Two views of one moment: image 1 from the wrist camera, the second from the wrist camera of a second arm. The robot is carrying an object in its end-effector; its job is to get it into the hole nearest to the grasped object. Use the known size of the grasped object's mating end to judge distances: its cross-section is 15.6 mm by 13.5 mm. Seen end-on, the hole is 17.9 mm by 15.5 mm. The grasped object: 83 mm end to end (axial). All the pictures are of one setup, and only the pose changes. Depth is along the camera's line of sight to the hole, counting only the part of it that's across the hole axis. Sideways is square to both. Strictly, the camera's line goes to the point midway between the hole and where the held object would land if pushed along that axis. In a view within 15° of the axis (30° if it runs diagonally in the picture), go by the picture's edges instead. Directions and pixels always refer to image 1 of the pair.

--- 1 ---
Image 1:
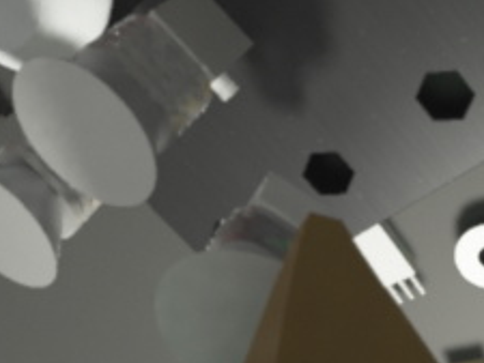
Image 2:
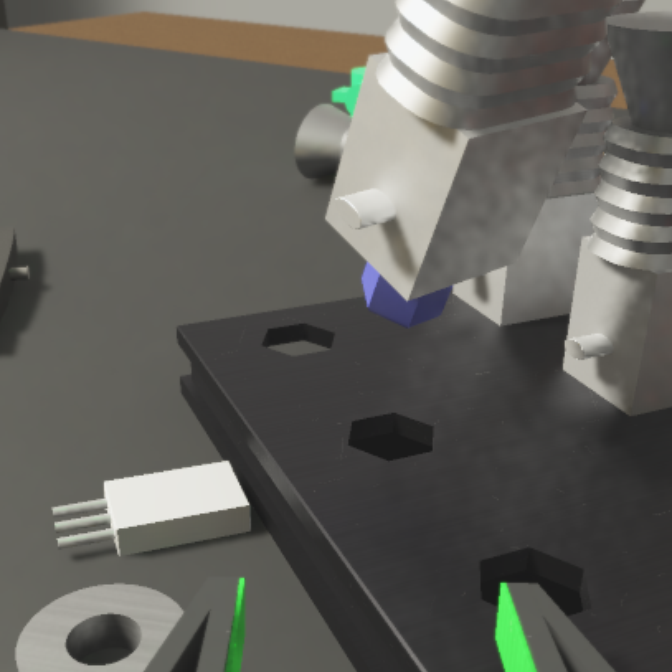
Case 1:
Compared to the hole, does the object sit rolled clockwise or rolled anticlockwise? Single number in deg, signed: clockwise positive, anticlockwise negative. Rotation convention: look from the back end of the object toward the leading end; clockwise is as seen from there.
-16

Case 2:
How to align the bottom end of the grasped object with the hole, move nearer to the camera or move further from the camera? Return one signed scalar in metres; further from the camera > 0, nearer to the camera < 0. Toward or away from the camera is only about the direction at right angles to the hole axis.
-0.003

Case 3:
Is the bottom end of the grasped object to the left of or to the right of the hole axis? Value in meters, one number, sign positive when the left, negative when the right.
0.004

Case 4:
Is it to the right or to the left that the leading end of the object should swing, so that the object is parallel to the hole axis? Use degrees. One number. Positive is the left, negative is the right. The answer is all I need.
-5

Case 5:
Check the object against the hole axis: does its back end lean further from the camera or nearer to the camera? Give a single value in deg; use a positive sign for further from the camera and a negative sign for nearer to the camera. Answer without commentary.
-21

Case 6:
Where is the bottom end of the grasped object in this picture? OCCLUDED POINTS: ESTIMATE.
x=289, y=215

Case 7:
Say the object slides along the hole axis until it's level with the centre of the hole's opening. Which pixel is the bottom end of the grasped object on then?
x=312, y=174

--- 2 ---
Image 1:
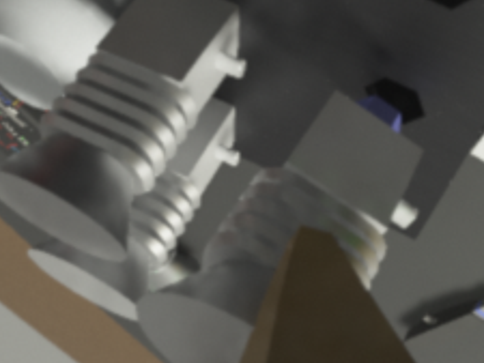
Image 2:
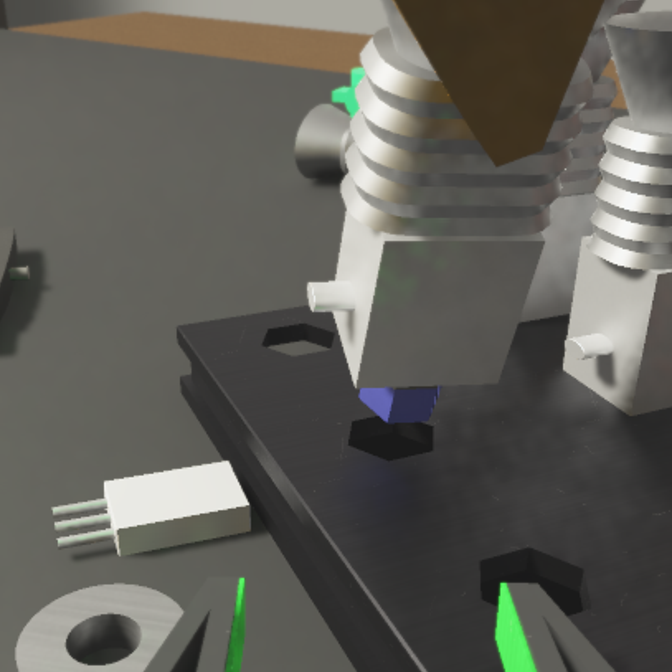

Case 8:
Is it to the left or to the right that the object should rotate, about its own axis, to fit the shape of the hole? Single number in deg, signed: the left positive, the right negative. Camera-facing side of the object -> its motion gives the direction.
12

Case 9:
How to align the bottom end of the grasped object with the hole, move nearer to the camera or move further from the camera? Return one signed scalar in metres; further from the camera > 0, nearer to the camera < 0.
-0.003

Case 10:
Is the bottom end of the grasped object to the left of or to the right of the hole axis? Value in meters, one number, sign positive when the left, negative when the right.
0.002

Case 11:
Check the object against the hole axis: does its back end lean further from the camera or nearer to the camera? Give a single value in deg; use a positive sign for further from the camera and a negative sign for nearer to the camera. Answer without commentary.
-16

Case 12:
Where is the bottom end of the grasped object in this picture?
x=375, y=119

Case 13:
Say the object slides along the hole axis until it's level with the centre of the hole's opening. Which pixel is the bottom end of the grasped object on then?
x=384, y=103

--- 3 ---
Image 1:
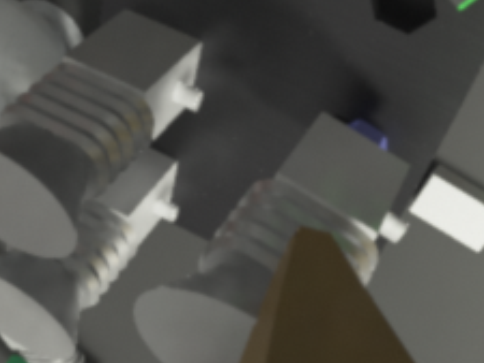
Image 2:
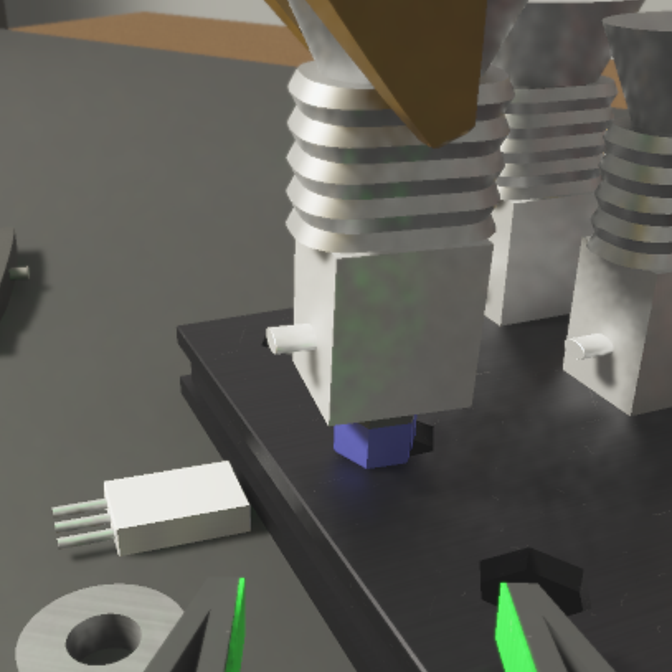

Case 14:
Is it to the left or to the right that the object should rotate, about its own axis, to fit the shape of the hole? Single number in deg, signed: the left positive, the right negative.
6

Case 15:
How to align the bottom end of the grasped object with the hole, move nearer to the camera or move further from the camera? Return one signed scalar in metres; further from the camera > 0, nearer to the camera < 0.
0.003

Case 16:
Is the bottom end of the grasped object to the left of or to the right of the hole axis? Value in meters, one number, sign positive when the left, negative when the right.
-0.005

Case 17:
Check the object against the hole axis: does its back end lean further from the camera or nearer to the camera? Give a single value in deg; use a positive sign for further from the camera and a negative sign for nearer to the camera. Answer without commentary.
-4

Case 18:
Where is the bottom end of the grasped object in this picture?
x=362, y=143

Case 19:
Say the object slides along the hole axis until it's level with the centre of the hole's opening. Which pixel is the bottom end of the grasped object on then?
x=363, y=142

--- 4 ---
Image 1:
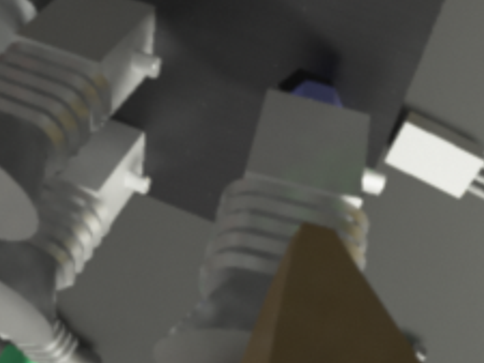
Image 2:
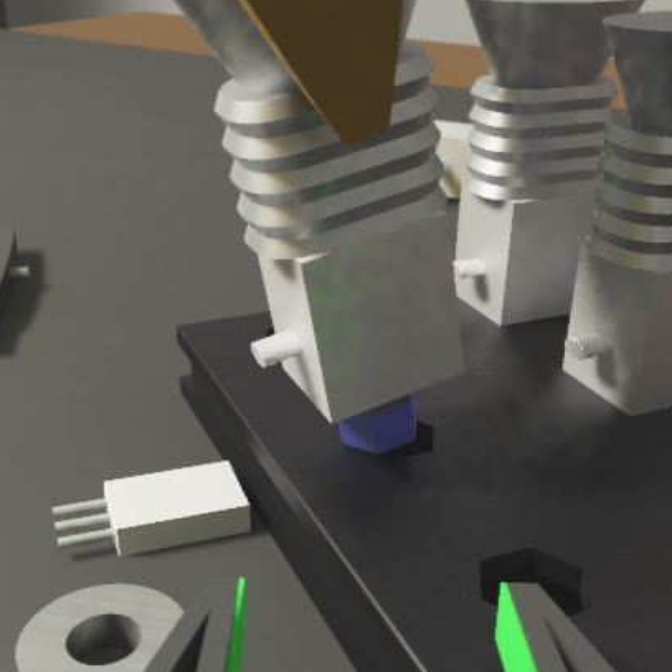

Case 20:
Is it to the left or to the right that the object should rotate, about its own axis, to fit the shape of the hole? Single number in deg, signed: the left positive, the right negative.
0

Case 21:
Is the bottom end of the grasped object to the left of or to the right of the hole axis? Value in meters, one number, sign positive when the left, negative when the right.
-0.002

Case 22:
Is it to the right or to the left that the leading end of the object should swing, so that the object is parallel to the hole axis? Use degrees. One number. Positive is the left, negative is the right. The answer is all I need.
-11

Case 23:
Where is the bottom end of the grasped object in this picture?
x=315, y=103

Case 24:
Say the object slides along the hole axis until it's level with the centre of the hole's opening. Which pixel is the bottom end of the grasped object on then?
x=316, y=99

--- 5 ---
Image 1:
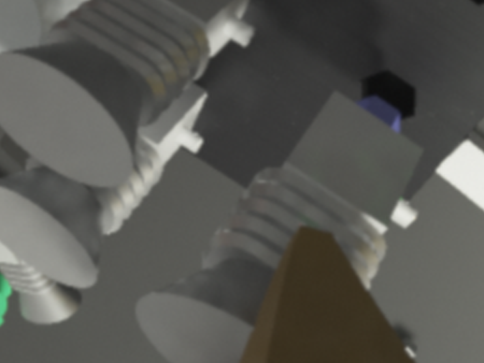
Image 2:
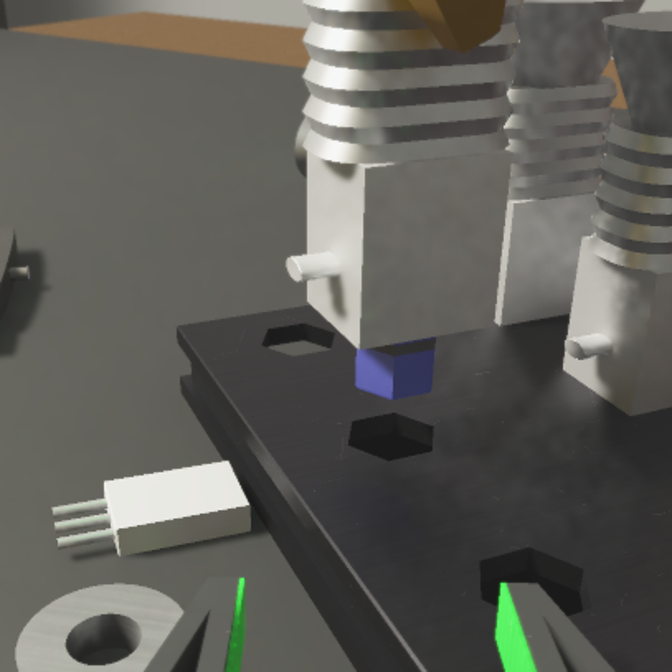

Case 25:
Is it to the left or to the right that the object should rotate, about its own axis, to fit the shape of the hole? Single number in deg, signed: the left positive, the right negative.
0

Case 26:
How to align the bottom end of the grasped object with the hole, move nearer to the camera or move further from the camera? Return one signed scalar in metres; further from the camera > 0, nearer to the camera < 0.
0.000

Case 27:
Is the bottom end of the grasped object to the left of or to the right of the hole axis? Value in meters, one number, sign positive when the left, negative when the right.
0.000

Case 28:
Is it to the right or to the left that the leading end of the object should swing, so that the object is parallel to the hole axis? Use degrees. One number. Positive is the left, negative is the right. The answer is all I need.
0

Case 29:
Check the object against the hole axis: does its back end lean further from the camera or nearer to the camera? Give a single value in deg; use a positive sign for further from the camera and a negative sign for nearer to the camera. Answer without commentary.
0

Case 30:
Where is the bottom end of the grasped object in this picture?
x=375, y=119

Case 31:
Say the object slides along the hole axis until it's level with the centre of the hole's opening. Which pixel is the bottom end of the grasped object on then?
x=388, y=97
